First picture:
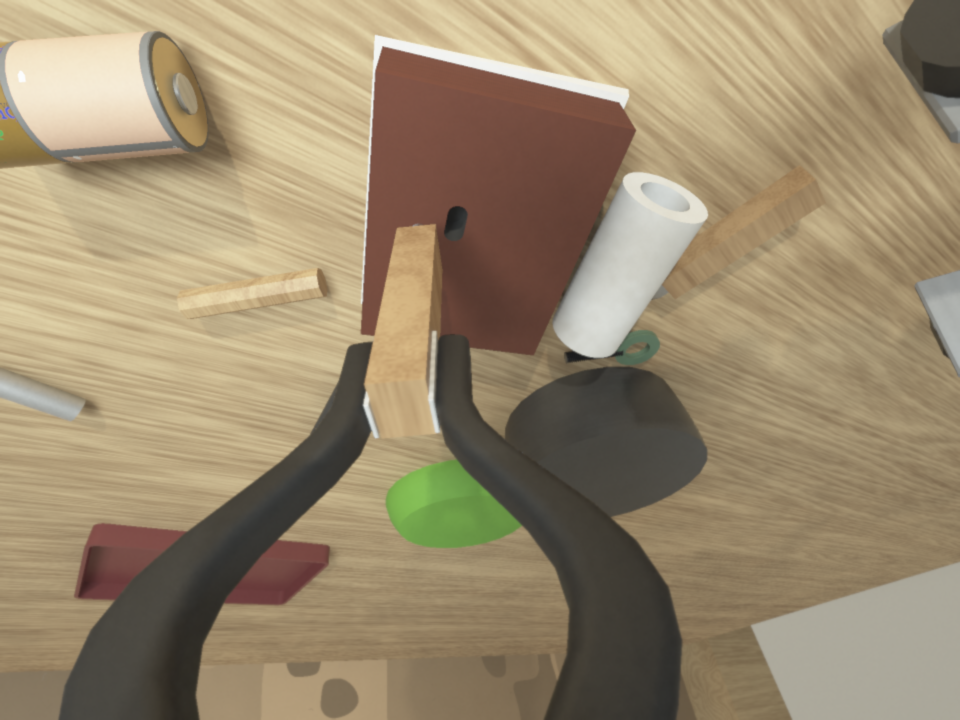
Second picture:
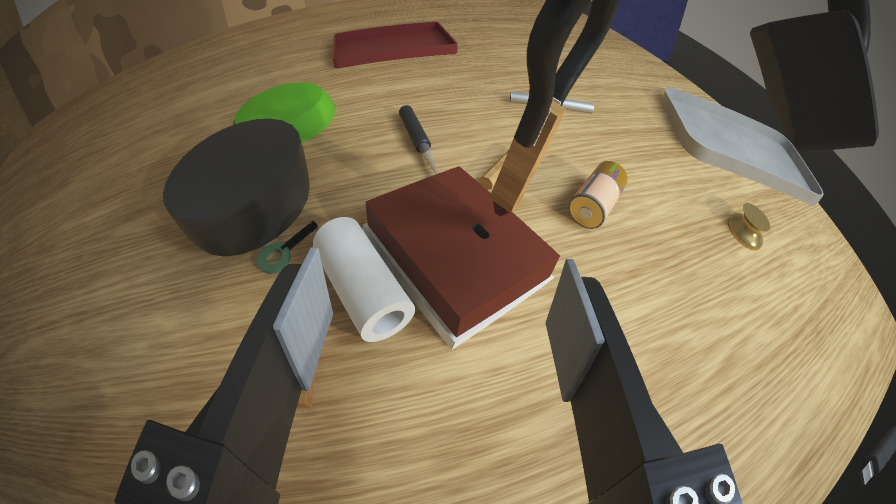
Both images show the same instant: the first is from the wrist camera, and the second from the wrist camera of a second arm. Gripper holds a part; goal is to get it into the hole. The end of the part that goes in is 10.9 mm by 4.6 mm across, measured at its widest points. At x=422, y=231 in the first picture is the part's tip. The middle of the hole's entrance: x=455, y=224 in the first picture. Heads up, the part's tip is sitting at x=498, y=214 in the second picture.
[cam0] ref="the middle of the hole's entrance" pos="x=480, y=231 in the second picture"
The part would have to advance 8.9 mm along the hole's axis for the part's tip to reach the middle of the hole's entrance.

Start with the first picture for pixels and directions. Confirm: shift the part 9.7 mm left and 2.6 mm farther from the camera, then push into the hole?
Not yet. That move goes the wrong way. Swing the part's tail end 8 degrees farther from the camera, pivoting on its tip. Roll it 17 degrees clockwise, as seen from its tail end. Shift the part 9.7 mm right and 2.6 mm farther from the camera. Then guide it straight in.

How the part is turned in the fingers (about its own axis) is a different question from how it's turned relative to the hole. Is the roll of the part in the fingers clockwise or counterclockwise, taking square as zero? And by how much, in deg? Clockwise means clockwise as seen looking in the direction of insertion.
0 degrees
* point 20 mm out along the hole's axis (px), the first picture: x=456, y=264
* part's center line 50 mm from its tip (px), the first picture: x=410, y=337
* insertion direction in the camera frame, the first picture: [-0.04, -0.75, 0.66]
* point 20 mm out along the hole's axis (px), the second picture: x=486, y=203
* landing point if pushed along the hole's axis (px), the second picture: x=495, y=225
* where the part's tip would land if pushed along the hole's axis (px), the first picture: x=423, y=214
